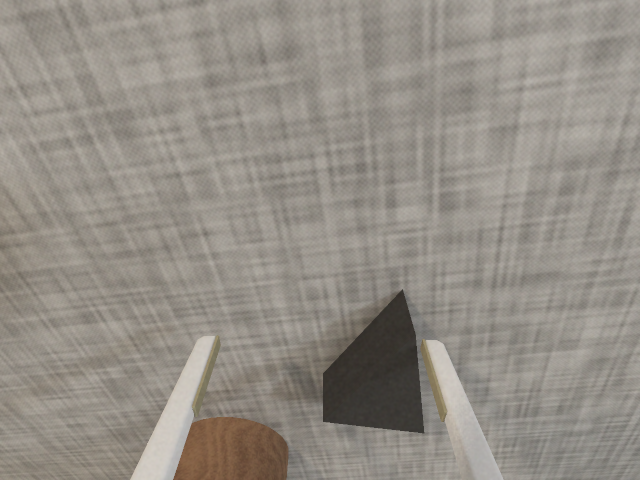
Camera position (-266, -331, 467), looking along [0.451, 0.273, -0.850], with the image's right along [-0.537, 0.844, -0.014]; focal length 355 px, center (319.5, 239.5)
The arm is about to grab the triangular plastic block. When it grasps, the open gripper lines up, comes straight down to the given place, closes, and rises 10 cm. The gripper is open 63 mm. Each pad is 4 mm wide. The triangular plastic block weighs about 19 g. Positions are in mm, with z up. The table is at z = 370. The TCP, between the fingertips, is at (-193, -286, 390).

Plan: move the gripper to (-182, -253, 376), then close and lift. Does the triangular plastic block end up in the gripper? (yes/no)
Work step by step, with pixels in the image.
Open fingertips: (296, 361) and (459, 364)
Their height above the table: 6 mm
Way in: clear.
The fingers overlap it by 15 mm from their tips.
Width at the pads: 26 mm
Once gripped, the pads press on it about 20° from head-on.
Weight: about 19 g
Center of mass: (381, 375), 1 mm horizontally from the middle of where it's gripped
The pads can hold that.
Answer: yes

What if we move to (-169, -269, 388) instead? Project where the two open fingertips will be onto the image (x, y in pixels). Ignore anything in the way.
(235, 392) and (409, 396)

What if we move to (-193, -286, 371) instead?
(233, 300) and (409, 303)
